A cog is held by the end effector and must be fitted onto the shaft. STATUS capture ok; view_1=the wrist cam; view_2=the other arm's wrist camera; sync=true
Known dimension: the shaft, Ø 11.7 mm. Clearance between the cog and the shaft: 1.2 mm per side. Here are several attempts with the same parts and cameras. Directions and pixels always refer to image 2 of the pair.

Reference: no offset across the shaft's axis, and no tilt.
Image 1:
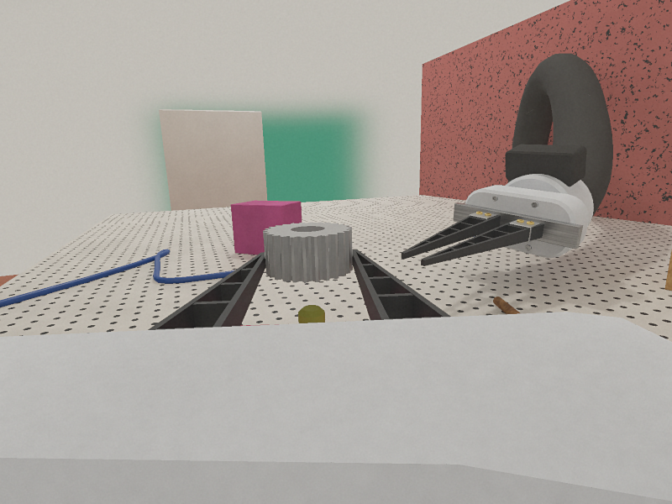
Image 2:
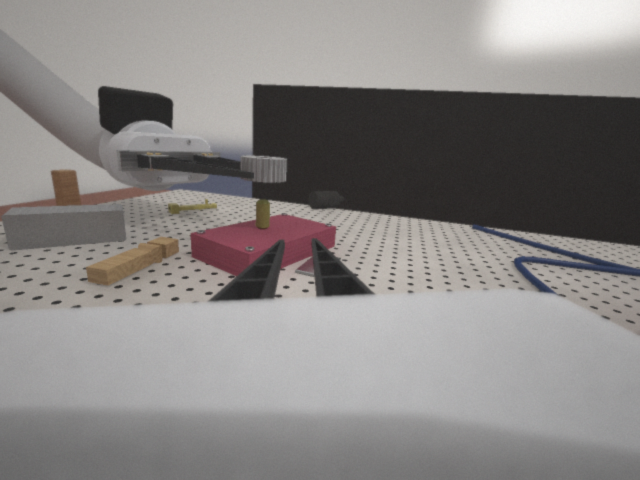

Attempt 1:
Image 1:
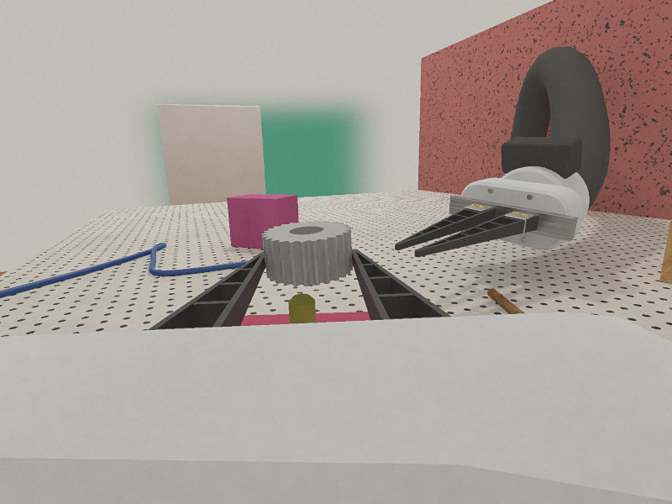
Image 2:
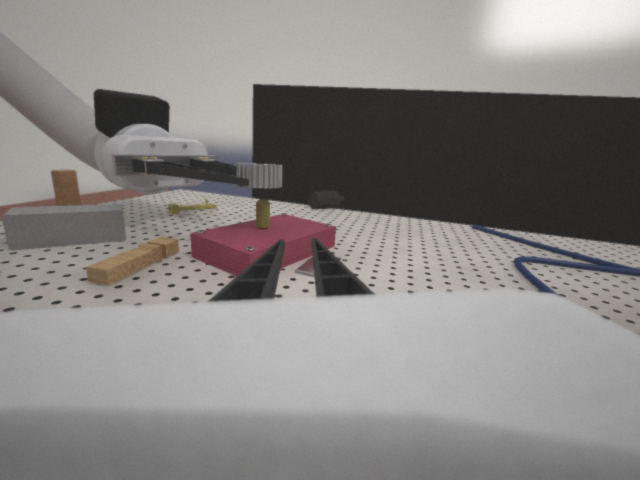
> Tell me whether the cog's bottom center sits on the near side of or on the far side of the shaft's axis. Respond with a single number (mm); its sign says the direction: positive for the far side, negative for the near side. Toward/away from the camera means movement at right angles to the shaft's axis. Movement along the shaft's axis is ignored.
-2.5
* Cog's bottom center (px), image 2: (259, 186)
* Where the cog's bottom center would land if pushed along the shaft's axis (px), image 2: (259, 200)
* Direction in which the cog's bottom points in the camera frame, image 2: [-0.05, 0.97, 0.24]

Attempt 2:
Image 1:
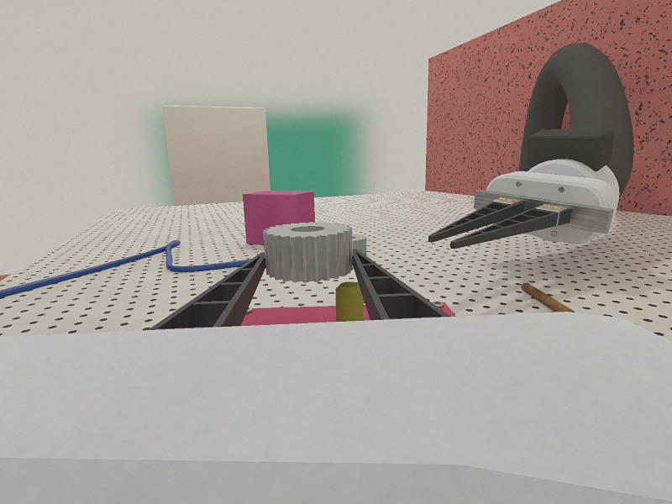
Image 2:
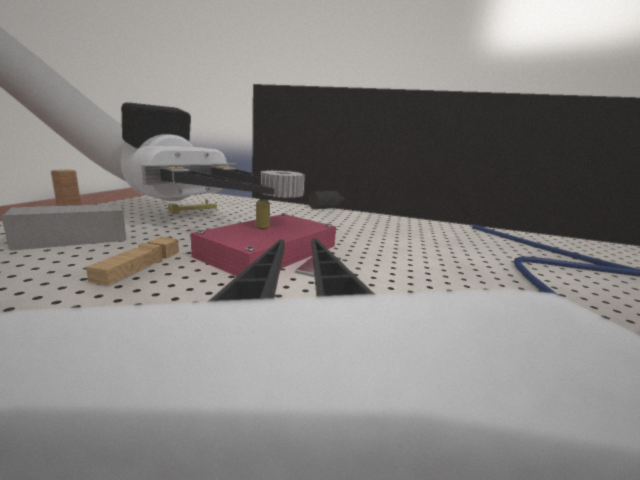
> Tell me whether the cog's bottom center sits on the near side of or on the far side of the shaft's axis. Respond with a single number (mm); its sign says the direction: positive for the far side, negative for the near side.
7.7
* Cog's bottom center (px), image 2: (282, 193)
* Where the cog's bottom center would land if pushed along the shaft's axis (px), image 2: (282, 199)
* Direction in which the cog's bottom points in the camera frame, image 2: [-0.07, 0.95, 0.30]

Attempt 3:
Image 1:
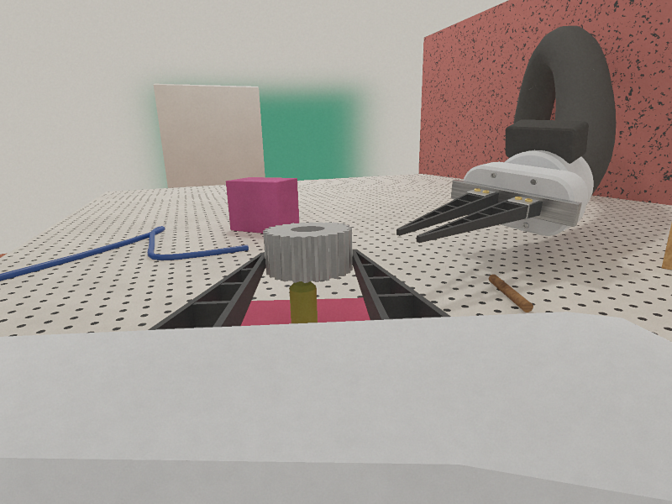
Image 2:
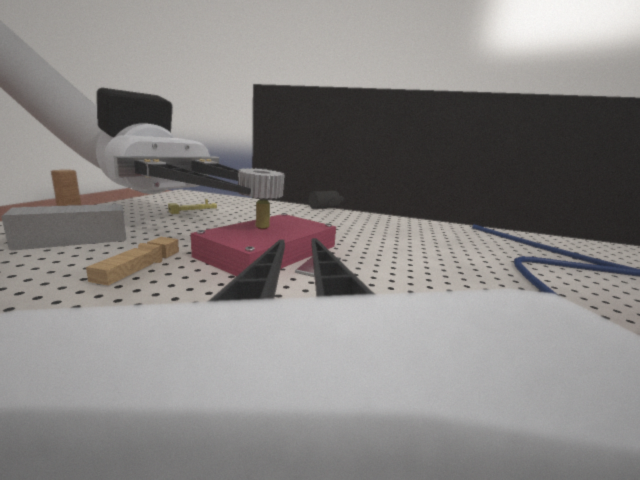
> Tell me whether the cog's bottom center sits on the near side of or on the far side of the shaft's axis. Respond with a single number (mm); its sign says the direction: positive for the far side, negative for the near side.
-2.3
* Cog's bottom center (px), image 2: (260, 193)
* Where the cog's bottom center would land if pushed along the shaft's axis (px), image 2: (260, 200)
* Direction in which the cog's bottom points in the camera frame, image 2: [-0.12, 0.94, 0.32]

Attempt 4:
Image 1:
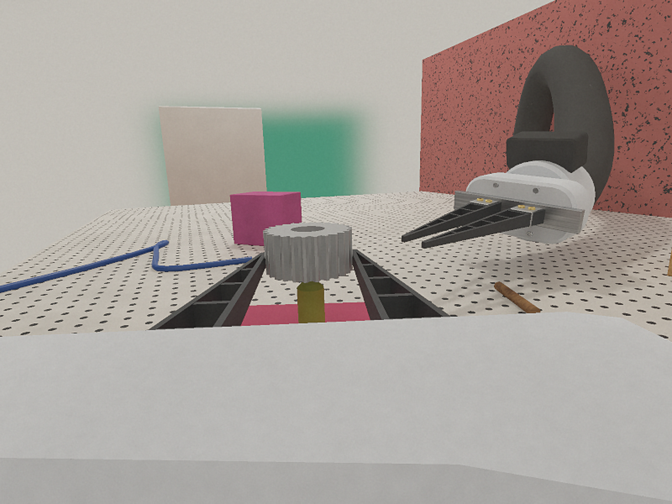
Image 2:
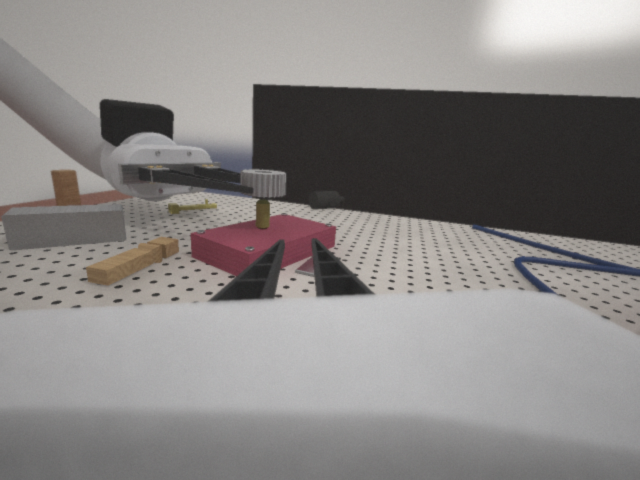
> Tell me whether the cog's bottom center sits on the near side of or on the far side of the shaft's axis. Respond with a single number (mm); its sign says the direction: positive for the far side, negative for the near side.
0.1
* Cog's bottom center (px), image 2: (263, 193)
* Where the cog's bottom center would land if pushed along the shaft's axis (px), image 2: (263, 200)
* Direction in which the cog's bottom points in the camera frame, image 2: [-0.07, 0.95, 0.30]

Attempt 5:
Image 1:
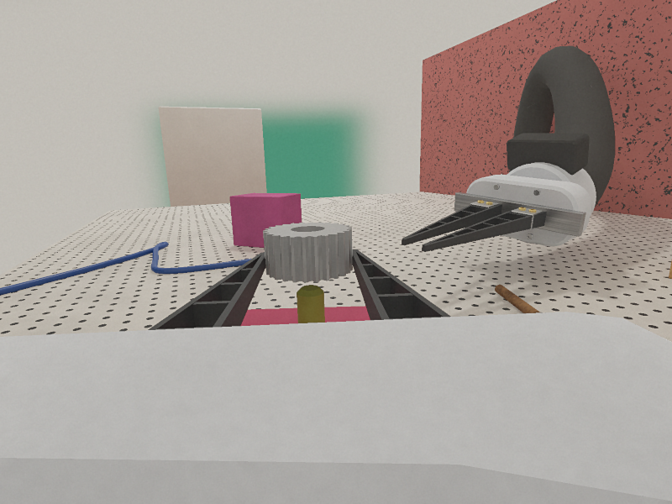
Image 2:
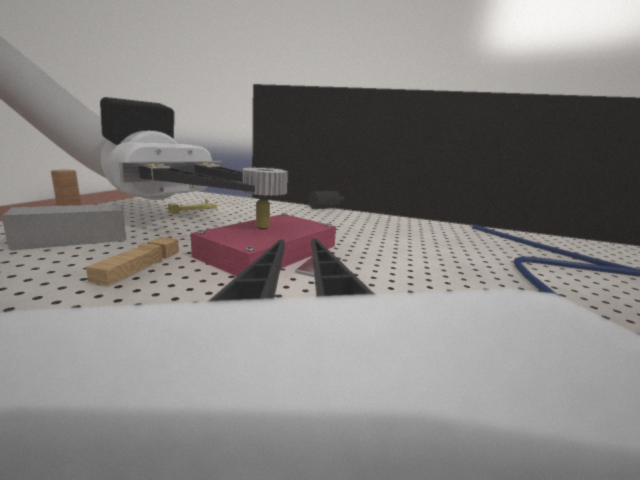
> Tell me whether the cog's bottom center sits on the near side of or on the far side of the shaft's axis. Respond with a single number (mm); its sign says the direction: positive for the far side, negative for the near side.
-1.1
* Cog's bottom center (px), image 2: (264, 191)
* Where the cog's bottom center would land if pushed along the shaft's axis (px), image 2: (264, 200)
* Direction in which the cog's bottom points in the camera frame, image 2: [-0.07, 0.95, 0.30]
